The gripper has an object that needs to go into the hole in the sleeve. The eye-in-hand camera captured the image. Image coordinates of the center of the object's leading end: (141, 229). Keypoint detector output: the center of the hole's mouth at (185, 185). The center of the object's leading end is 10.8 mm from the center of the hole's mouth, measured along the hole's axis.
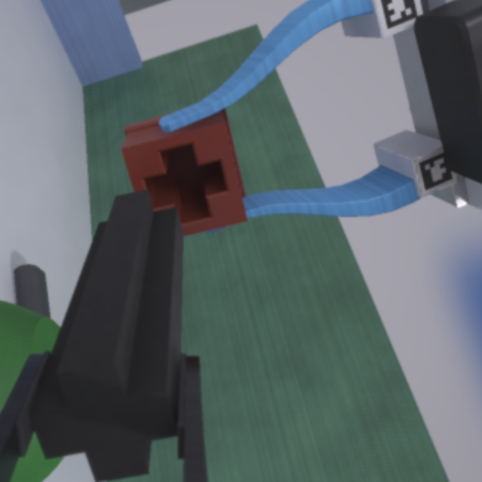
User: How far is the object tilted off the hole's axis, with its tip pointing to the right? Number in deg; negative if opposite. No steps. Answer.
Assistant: -1
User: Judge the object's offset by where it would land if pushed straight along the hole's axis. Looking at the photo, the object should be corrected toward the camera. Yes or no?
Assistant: Yes
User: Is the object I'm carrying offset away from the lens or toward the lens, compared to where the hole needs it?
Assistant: It's offset away from the lens.
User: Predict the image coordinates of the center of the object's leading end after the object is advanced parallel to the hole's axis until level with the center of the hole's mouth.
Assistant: (143, 219)
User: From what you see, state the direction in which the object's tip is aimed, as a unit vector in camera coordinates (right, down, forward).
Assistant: [-0.01, -0.39, 0.92]
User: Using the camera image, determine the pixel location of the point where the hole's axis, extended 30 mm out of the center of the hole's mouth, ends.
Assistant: (184, 212)
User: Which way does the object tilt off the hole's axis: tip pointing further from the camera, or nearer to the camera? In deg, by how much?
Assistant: 1° nearer
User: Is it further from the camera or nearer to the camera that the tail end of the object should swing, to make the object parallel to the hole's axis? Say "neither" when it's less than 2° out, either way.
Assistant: neither
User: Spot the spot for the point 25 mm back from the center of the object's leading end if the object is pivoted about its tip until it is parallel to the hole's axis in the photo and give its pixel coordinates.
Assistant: (135, 256)
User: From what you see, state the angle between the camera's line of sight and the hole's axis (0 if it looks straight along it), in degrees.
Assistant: 17
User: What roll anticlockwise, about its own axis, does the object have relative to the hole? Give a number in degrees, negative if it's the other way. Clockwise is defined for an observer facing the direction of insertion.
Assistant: -2
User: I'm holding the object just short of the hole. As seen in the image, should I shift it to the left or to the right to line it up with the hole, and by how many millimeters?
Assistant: To the right, 13.7 mm
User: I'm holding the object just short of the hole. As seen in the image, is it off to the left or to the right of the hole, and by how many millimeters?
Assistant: To the left, 13.7 mm
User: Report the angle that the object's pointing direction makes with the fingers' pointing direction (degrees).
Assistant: 1
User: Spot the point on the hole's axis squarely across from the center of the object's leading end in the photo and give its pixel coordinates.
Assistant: (185, 194)
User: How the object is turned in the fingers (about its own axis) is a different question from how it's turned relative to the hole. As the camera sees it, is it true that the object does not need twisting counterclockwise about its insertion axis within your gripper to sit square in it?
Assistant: Yes
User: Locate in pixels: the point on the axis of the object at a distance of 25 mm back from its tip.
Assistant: (136, 258)
